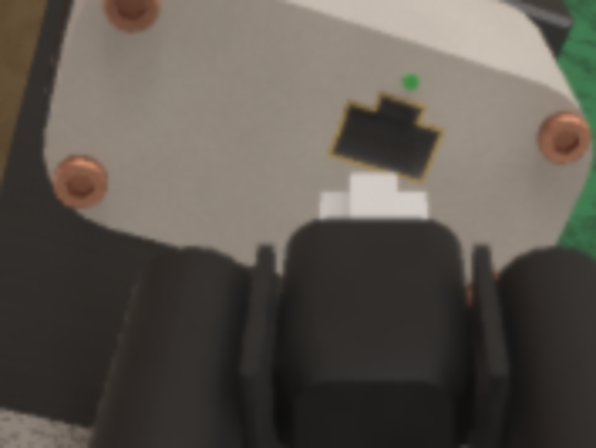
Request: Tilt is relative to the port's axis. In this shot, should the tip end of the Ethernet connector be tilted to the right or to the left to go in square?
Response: It should be tilted to the left.

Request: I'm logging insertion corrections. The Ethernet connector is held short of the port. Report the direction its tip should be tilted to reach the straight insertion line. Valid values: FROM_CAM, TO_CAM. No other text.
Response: TO_CAM

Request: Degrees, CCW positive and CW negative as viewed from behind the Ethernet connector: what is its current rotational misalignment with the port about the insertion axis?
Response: 20.1°

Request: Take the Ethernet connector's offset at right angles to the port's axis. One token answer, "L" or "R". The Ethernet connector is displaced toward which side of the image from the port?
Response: L
